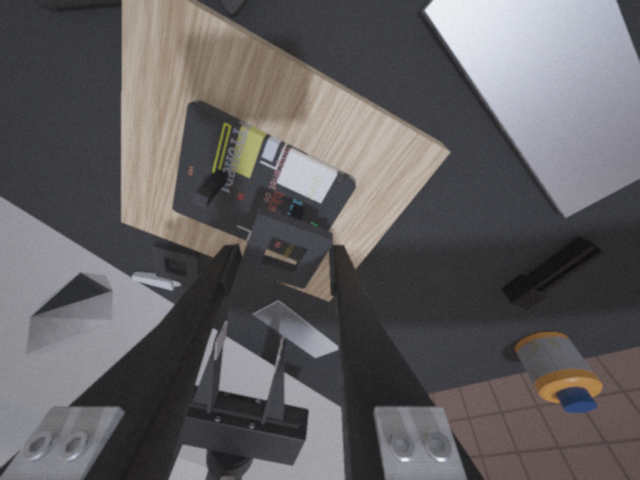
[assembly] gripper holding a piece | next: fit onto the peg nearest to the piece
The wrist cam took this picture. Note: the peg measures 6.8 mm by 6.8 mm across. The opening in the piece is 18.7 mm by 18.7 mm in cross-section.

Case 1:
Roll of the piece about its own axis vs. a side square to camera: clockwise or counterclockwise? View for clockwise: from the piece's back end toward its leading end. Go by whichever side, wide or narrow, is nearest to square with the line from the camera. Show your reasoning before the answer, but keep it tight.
Across its leading end, its midline runs from (249, 235) to (318, 258)
Square to the camera, that would run from (248, 241) to (320, 252)
So it's rolled about 13° clockwise
So: clockwise
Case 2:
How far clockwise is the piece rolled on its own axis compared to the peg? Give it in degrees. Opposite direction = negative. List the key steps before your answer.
Across its leading end, its midline runs from (249, 235) to (318, 258)
Matched to the peg, that would run from (250, 234) to (318, 259)
So it's rolled about 1° counterclockwise
So: -1
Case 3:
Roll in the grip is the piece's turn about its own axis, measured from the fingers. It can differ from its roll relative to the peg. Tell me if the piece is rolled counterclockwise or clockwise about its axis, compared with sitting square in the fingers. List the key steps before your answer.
Across its leading end, its midline runs from (249, 235) to (318, 258)
Square in the fingers, that would run from (249, 247) to (321, 247)
So it's rolled about 24° clockwise
So: clockwise
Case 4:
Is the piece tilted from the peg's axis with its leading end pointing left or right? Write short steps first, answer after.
Leading end at (285, 247)
10 mm back along its center line: (283, 260)
If it were straight, that would be at (281, 259)
The difference has a component of 1.6 px right
At about 2.01 px/mm, that's 1.6 / 2.01 = 0.8 mm
Its back end leans asin(0.8 / 10) = 5° that way, so its leading end points left
So: left
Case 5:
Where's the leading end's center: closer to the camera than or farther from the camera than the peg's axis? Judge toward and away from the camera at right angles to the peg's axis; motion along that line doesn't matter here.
farther
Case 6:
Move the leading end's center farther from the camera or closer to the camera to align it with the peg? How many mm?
closer, 2.0 mm
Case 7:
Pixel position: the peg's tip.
(289, 238)
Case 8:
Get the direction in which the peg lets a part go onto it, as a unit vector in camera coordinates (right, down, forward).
[0.08, -0.61, 0.79]
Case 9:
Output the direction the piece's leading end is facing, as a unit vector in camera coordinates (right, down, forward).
[0.00, -0.61, 0.79]
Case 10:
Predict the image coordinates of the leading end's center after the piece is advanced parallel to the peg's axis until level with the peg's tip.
(287, 240)
